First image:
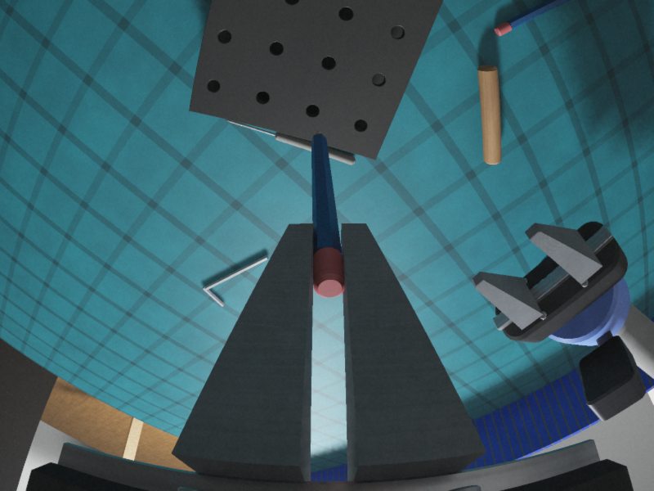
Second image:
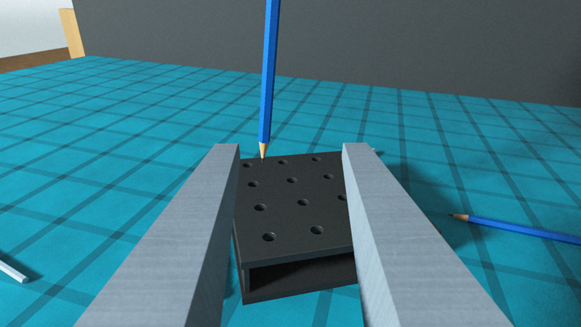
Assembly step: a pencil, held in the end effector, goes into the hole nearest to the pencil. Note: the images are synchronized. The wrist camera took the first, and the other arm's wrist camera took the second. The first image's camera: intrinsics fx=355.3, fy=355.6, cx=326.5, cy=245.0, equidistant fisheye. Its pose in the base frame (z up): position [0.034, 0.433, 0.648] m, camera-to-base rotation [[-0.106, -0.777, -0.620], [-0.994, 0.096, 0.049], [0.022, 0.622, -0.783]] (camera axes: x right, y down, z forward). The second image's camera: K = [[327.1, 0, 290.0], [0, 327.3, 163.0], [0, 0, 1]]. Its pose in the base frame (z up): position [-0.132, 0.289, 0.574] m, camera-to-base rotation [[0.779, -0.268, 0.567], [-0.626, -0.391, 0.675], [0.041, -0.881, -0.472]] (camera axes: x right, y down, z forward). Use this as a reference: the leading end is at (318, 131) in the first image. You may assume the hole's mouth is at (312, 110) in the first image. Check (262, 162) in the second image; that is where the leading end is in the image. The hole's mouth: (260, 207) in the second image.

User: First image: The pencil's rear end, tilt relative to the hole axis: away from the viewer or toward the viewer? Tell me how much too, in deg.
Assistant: toward, 3 degrees

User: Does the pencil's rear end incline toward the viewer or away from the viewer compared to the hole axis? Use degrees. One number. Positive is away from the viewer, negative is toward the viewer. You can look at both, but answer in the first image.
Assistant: -3

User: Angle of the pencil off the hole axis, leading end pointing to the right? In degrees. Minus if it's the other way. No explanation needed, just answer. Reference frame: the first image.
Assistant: -1

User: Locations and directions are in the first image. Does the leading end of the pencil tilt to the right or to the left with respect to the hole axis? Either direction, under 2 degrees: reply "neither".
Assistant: neither

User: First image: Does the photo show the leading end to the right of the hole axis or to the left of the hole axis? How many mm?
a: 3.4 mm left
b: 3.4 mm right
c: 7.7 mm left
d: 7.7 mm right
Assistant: b

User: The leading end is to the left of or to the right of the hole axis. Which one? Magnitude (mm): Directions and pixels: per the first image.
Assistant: right, 3.4 mm

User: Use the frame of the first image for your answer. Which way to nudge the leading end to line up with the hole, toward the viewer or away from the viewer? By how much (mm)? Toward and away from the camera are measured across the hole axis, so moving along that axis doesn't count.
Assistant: away, 0.2 mm
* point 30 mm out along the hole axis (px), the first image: (311, 127)
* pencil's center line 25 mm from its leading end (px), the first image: (319, 147)
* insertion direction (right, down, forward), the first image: [-0.02, -0.62, 0.78]
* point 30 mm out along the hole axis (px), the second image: (260, 169)
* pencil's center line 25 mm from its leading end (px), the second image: (265, 125)
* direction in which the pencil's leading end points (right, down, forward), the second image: [-0.10, 0.88, 0.46]
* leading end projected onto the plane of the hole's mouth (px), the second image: (262, 209)
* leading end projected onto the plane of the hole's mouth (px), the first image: (318, 110)

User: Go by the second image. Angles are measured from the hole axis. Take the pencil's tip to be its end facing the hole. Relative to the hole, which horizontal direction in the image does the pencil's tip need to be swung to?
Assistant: Right

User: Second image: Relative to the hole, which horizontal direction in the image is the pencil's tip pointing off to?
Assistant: Left
